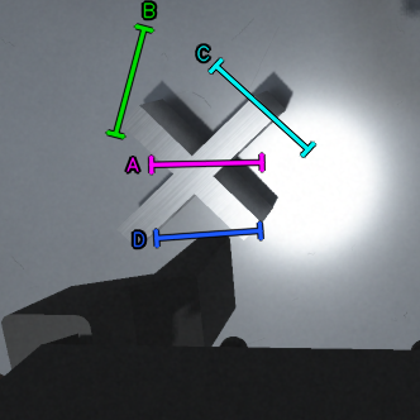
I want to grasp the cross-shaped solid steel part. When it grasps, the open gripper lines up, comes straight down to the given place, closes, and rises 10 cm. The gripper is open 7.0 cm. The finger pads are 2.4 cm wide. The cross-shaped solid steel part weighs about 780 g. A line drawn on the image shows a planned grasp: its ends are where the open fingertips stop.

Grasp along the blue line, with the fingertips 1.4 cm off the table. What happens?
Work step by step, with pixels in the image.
Open fingertips: (156, 238) and (260, 230)
Way in: a finger hits the cross-shaped solid steel part at (262, 223).
Answer: A finger hits the cross-shaped solid steel part on the way in.
